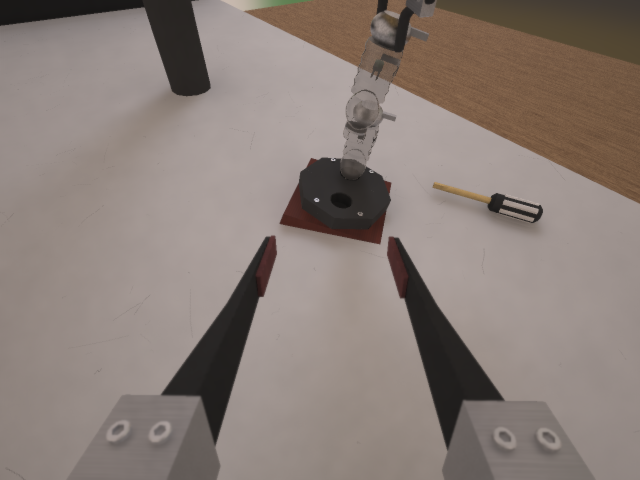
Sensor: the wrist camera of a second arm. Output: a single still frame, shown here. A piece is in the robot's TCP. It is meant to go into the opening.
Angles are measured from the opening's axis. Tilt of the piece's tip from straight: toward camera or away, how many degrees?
Toward, 4°
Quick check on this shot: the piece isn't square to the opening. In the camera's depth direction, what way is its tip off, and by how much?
Toward the camera, 4°
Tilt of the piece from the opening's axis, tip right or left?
left
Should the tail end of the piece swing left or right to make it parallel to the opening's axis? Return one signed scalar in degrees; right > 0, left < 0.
-4
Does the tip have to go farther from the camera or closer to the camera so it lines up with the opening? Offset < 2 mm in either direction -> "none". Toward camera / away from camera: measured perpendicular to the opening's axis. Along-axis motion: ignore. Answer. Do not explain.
closer
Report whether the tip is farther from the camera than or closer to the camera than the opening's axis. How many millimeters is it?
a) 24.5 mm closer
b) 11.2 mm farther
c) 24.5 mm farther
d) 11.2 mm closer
b
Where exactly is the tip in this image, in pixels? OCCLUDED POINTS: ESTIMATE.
(352, 138)
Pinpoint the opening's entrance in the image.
(341, 200)
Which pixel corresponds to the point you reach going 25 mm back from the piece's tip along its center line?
(363, 108)
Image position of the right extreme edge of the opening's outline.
(351, 203)
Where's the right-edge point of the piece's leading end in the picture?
(361, 141)
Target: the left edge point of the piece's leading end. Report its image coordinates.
(343, 134)
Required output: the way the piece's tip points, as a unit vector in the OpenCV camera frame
[-0.26, 0.66, 0.71]
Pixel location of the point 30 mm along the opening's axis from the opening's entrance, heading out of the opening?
(349, 174)
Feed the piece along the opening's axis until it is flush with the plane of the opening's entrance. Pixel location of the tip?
(337, 190)
